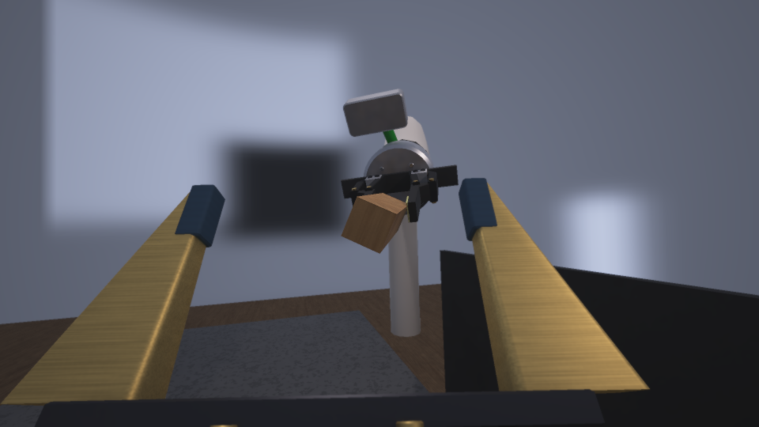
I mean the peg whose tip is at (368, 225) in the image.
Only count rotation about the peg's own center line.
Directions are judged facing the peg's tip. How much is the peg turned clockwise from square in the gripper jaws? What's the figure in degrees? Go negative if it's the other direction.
30
